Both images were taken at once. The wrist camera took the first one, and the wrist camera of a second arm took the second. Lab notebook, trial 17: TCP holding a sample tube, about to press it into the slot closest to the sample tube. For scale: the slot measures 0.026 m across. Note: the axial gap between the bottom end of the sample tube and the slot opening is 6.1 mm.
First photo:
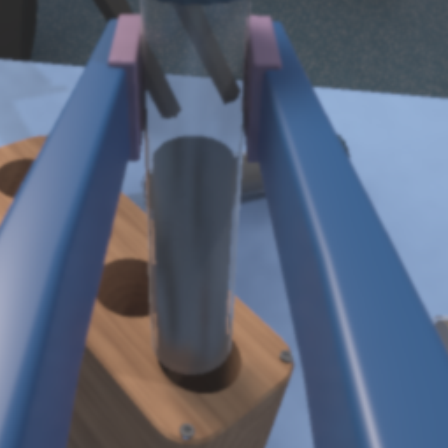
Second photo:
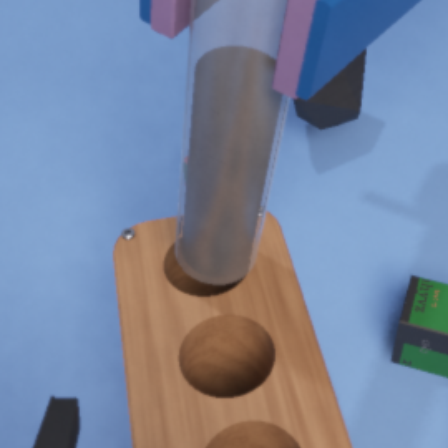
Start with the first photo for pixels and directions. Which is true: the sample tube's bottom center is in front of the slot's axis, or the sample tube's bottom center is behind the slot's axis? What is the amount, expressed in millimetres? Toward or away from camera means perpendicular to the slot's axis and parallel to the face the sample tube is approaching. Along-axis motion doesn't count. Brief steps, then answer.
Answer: The first photo: bottom at (191, 341), slot at (199, 355)
The second photo: bottom at (215, 252), slot at (206, 261)
Let g be the gap along the axis, d the offset away from the first photo's camera, and s the offset to the right in the first photo
s ≈ -3.3 mm
In the first photo it looks 3.1 mm out along the axis: 0.64 g + 0.77 d + 0.01 s = 3.1
In the second photo it looks 2.5 mm out along the axis: 0.64 g - 0.5 d + 0.58 s = 2.5
Solving: g = 6.1 mm, d = -1.0 mm
Final answer: In front, 1.0 mm

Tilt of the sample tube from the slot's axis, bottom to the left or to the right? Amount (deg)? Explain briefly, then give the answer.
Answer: Bottom at (191, 341)
50 mm back along its center line: (193, 211)
If it were straight, that would be at (223, 212)
The difference has a component of 29.3 px to the left
At about 3.87 px/mm, that's 29.3 / 3.87 = 7.6 mm
Its tail end leans asin(7.6 / 50) = 9° that way, so its bottom points to the right
Final answer: Right, 9°

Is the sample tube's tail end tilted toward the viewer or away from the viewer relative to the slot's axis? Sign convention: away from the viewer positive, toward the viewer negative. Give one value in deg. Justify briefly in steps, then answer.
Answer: Bottom at (191, 341)
50 mm back along its center line: (193, 211)
If it were straight, that would be at (223, 212)
The difference has a component of 5.4 px toward the viewer
At about 2.46 px/mm, that's 5.4 / 2.46 = 2.2 mm
Its tail end leans asin(2.2 / 50) = 3° that way, so its bottom points away from the viewer
Final answer: -3

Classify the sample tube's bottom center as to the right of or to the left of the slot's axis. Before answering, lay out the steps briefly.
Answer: Bottom at (191, 341), slot at (199, 355)
Gap along the axis ≈ 6.1 mm
Pushed straight in, it lands at (188, 355)
Its miss has a component of 10.9 px to the left
Scale that way ≈ 3.35 px/mm
Offset = 10.9 / 3.35 = 3.3 mm
Final answer: Left
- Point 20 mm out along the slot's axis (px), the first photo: (211, 309)
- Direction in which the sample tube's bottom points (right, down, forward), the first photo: [-0.01, 0.86, 0.50]
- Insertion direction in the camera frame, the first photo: [-0.17, 0.86, 0.49]
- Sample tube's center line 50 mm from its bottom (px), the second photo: (232, 129)
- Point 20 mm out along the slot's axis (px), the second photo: (201, 216)
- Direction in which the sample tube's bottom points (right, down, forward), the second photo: [-0.13, 0.64, 0.75]
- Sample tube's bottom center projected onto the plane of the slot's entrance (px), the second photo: (217, 265)
